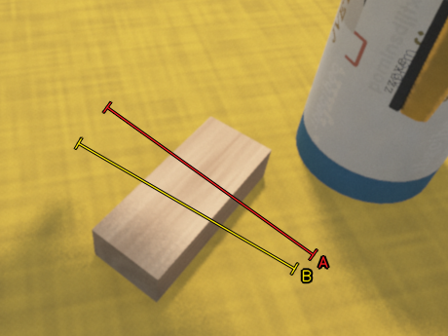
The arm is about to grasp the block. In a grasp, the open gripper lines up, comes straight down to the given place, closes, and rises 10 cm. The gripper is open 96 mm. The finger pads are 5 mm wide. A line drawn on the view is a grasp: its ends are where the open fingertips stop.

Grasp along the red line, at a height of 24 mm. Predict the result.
The fingers miss it, and close on air.
